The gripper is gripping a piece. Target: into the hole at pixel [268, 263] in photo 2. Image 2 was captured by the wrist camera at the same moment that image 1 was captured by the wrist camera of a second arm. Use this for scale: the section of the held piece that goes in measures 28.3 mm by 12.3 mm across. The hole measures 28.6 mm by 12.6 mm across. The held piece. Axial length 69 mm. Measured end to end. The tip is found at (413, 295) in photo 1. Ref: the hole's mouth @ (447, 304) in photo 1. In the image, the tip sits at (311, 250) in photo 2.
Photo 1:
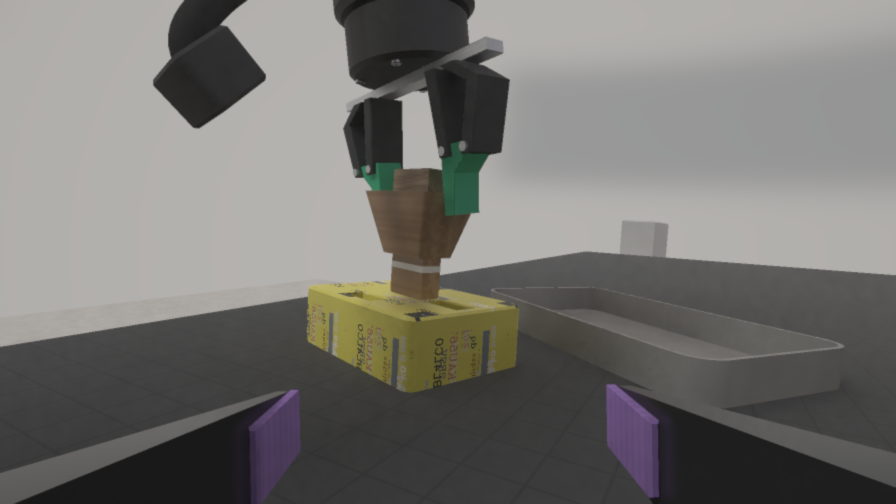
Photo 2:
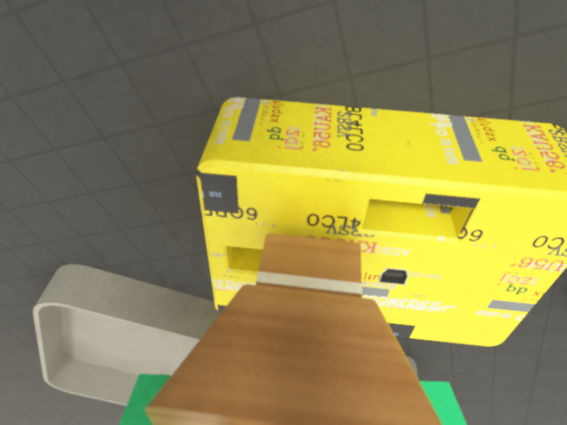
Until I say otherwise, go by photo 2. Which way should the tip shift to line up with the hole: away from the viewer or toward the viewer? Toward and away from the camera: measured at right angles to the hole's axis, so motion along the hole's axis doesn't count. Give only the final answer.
away

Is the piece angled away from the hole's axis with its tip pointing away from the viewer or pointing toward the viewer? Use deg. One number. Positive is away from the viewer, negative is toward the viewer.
-0.7

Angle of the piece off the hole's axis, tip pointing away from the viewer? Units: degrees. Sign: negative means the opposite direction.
-0.7

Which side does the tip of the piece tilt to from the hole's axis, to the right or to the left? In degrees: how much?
1.1° right

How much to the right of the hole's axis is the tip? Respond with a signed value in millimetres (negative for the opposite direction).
13.4

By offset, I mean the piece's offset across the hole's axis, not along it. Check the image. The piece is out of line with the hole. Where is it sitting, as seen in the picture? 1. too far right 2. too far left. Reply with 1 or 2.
1
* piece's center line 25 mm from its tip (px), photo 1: (416, 250)
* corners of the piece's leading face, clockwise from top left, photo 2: (268, 233), (358, 242), (352, 266), (268, 257)
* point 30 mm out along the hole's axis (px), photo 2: (255, 345)
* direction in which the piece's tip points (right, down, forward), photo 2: [0.12, -0.70, 0.70]
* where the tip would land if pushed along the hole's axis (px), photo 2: (312, 240)
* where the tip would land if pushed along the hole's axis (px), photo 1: (413, 302)
